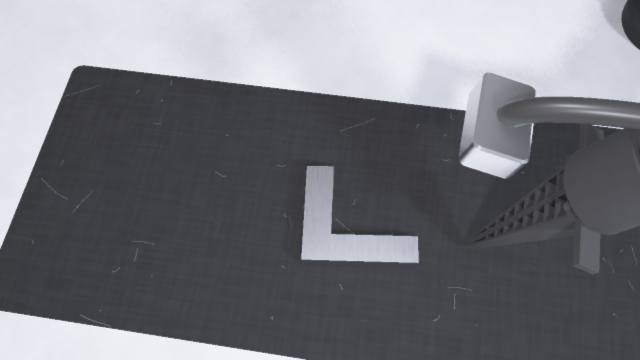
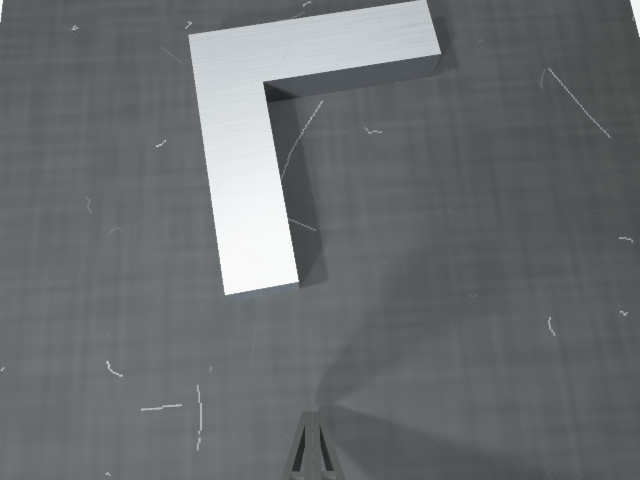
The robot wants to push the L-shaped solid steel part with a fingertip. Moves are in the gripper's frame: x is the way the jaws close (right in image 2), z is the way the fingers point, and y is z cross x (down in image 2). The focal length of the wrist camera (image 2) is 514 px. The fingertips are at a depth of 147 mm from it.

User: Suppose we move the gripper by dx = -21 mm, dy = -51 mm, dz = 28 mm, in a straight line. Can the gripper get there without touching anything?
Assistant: No.
